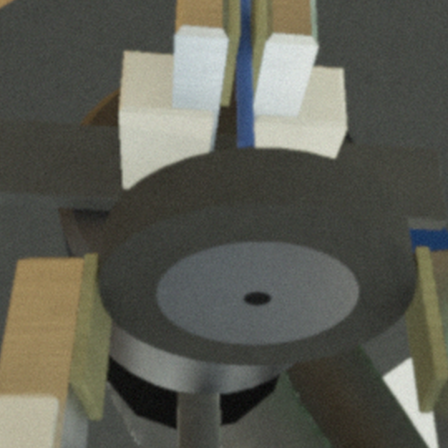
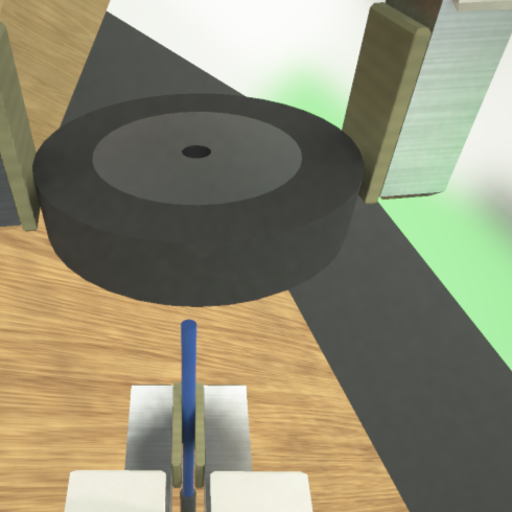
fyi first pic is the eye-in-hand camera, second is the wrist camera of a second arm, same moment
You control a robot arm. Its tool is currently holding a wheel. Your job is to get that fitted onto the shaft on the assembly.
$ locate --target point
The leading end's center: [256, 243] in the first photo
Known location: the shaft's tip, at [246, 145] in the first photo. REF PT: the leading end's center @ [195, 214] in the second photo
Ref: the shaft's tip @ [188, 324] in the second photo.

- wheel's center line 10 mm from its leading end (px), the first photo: [257, 298]
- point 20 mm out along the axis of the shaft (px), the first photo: [249, 234]
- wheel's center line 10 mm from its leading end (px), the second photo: [196, 152]
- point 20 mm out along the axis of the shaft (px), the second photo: [189, 229]
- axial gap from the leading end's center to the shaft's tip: 22.3 mm
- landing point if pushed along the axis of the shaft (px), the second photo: [194, 322]
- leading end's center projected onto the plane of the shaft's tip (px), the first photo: [252, 143]
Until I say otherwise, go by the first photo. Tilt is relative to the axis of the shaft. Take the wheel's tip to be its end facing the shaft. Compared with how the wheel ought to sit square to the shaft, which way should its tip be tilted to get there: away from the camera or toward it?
Away from the camera
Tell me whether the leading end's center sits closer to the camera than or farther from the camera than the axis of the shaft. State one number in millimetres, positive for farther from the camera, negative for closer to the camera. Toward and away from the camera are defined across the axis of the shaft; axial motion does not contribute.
-0.3
